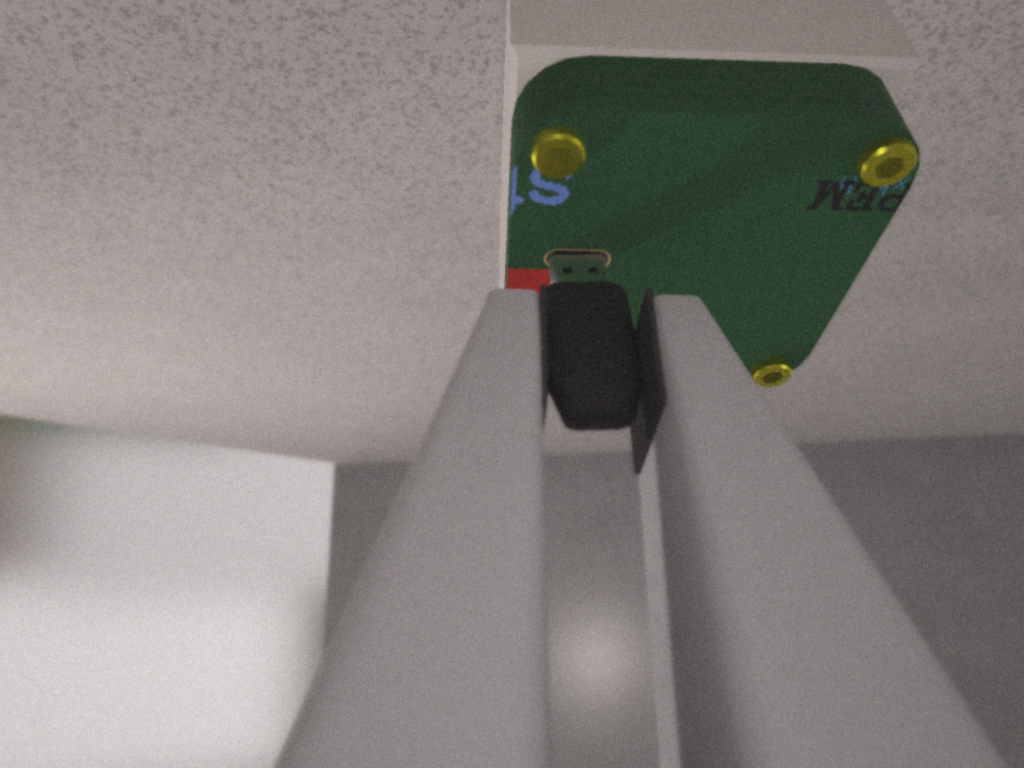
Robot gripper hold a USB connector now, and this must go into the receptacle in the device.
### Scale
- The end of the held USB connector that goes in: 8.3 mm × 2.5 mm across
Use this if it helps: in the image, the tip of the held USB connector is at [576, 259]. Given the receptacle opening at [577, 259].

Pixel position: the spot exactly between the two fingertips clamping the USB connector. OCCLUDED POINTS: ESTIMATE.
[587, 329]

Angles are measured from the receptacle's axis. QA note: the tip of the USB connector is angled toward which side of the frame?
Left

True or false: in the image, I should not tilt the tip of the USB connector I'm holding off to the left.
True

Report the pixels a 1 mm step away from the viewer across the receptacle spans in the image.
5.0

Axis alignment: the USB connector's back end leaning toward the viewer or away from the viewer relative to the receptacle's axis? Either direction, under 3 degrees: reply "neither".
neither

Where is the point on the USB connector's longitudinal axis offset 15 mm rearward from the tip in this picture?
[588, 341]

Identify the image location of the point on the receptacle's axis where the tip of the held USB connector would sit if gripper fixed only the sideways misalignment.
[577, 260]

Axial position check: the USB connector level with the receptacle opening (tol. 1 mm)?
Yes

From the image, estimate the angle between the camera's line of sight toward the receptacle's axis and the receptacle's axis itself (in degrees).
45

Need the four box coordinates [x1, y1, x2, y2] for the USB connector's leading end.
[548, 253, 605, 266]

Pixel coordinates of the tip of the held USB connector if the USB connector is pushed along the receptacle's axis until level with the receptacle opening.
[576, 258]

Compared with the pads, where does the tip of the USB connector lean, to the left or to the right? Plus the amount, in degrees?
4 degrees left
